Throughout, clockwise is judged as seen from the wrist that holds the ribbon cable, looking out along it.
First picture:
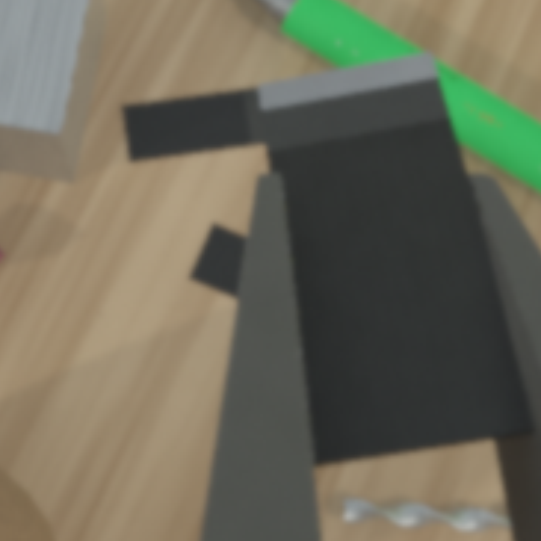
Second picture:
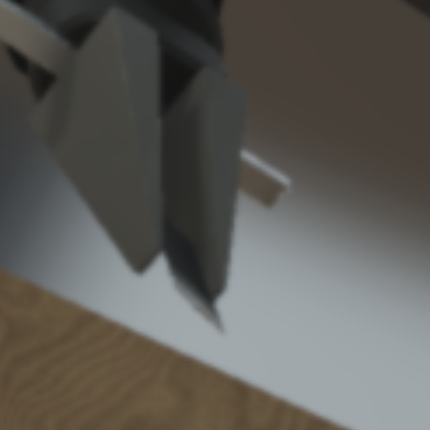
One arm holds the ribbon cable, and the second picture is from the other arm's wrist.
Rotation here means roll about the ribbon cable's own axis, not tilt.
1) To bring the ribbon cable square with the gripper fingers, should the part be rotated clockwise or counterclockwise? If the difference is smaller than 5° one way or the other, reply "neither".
clockwise

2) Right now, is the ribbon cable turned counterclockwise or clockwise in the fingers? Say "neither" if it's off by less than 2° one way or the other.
counterclockwise
